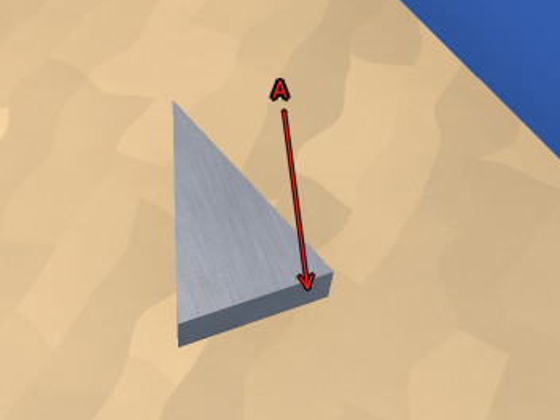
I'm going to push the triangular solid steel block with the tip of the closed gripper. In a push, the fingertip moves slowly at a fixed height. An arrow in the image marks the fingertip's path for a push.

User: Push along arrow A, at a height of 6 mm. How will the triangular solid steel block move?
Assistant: It slides, and turns clockwise by about 20° (seen from above).
